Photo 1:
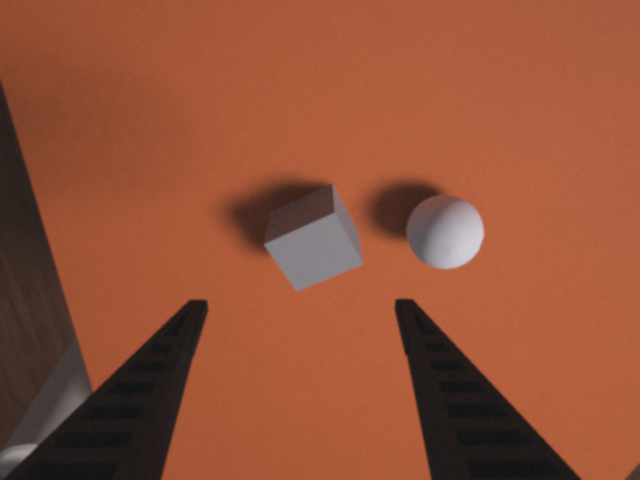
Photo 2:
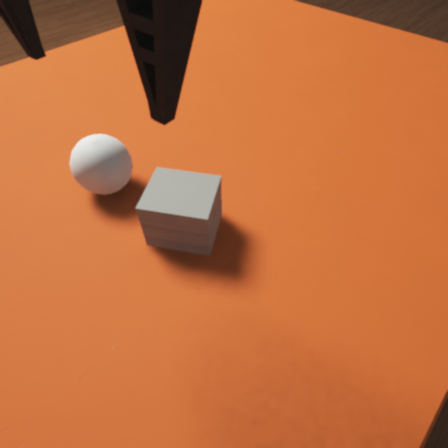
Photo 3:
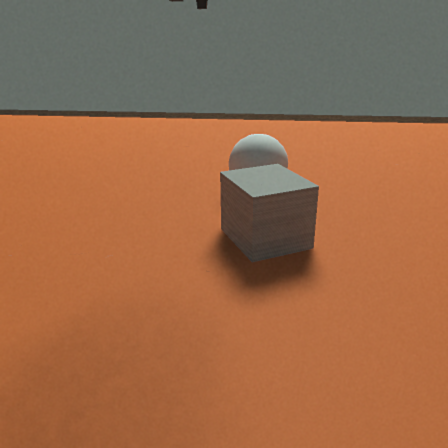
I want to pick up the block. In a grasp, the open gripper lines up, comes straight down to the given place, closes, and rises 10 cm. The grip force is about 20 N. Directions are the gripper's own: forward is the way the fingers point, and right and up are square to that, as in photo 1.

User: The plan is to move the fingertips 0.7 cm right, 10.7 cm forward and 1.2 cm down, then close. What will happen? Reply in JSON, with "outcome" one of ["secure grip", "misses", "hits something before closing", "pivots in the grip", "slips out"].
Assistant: {"outcome": "slips out"}

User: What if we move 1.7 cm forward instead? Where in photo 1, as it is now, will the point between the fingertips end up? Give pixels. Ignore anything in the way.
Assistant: [302, 275]

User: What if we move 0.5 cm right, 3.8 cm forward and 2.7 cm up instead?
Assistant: [315, 191]
